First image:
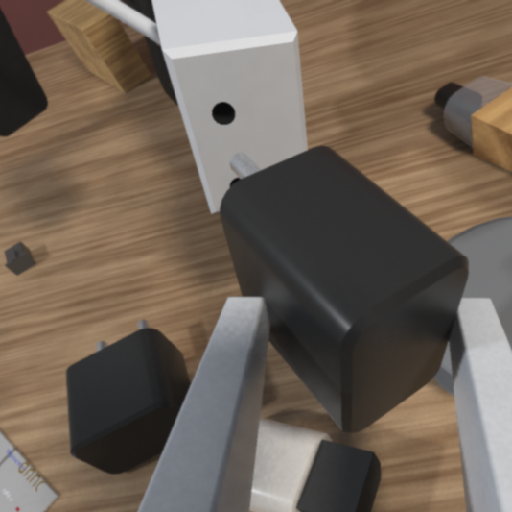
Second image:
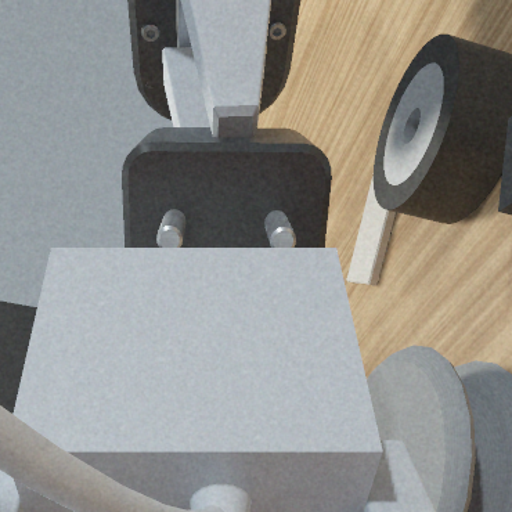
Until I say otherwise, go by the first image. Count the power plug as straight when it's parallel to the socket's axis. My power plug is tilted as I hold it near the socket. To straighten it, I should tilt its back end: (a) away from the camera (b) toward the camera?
b
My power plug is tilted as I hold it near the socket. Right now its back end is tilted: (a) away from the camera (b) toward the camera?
a
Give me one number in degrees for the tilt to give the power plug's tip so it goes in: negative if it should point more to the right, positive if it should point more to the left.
-20°
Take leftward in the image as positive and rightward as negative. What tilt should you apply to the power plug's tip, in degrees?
-20°
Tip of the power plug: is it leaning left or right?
Left.
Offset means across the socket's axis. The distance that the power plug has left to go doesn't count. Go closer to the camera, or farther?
Closer.
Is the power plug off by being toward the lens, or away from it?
Away from the lens, 2.3 mm.
